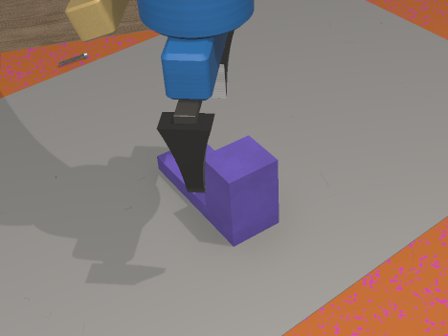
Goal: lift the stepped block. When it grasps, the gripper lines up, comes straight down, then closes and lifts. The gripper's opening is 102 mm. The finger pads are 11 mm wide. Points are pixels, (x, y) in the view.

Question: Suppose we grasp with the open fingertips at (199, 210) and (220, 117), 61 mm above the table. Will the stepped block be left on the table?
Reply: Yes.
